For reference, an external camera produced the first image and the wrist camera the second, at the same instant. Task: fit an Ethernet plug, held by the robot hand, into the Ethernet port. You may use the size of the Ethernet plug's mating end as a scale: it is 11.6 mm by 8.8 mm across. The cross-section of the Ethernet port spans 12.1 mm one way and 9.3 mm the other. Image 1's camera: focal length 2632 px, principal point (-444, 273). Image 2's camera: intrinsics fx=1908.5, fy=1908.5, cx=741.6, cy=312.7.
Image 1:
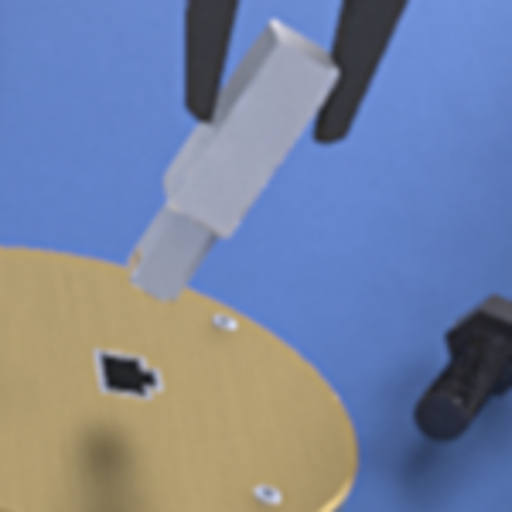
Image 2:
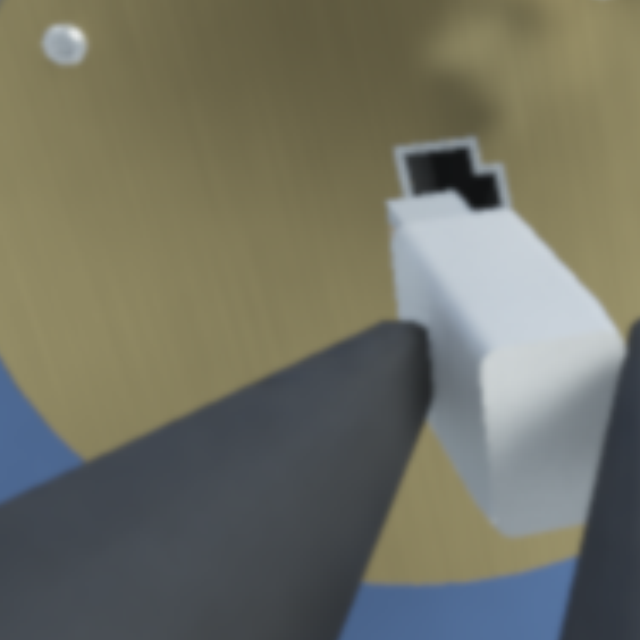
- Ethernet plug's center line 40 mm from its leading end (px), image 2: (534, 400)
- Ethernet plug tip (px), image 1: (144, 281)
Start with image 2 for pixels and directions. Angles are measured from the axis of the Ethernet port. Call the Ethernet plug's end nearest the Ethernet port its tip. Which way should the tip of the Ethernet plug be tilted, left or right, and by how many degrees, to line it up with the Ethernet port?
Right, 16 degrees
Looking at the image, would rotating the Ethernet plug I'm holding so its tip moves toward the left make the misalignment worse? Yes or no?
Yes
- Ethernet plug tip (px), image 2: (426, 252)
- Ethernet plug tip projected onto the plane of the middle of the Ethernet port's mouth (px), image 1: (121, 366)
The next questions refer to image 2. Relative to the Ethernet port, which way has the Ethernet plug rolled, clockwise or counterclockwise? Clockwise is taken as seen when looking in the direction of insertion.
Clockwise
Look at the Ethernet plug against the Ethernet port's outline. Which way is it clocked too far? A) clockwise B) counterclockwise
A
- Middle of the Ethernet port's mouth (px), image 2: (447, 200)
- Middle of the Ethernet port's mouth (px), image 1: (122, 374)
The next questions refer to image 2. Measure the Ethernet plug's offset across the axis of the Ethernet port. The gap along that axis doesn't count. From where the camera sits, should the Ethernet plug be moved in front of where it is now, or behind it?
behind
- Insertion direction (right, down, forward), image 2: [-0.04, -0.50, 0.87]
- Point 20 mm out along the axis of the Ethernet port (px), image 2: (428, 292)
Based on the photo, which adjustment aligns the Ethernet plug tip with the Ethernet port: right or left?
Right
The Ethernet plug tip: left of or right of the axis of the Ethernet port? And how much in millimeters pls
Left, 1.0 mm
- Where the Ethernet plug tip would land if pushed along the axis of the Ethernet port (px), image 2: (441, 177)
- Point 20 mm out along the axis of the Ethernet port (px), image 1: (151, 273)
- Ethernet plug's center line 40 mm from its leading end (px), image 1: (279, 83)
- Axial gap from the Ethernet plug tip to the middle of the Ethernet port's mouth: 16.9 mm
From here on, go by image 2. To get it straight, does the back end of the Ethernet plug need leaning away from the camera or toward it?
Away from the camera
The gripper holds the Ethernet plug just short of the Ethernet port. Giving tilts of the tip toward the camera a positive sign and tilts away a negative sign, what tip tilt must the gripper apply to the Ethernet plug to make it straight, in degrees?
+14°
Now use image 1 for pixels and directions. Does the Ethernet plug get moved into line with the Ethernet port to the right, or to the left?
right
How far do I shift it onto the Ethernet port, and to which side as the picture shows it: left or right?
0.6 mm to the right
